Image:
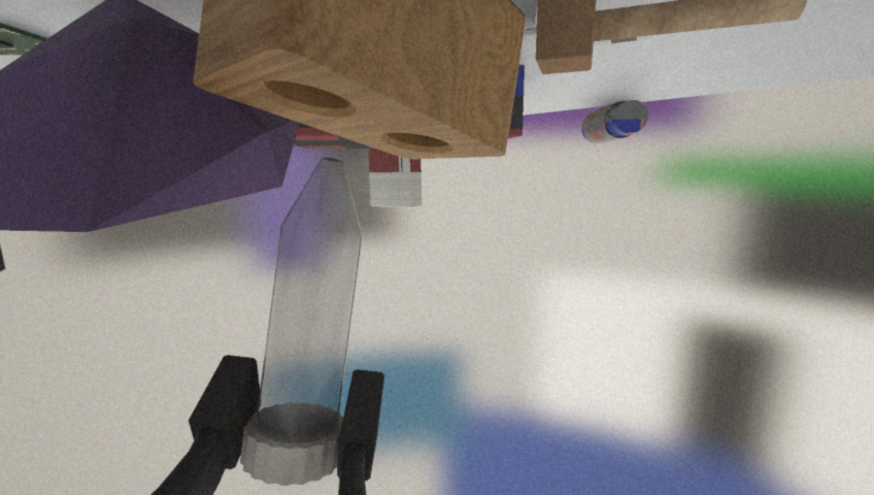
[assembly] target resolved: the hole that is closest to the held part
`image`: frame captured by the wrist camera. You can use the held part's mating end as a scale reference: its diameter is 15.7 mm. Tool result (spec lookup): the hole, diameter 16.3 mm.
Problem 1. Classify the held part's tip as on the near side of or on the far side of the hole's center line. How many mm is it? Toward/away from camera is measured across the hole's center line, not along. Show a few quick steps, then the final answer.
Leading end at [331, 159], hole at [307, 100]
Gap along the axis ≈ 10.6 mm
Pushed straight in, it lands at [339, 105]
Its miss has a component of 2.7 px to the near side
Scale that way ≈ 1.42 px/mm
Offset = 2.7 / 1.42 = 1.9 mm
=> near side, 1.9 mm
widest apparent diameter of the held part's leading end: 21 px
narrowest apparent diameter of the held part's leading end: 3 px
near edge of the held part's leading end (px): [332, 158]
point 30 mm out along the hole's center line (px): [287, 252]
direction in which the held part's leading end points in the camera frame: [0.14, -0.99, -0.03]
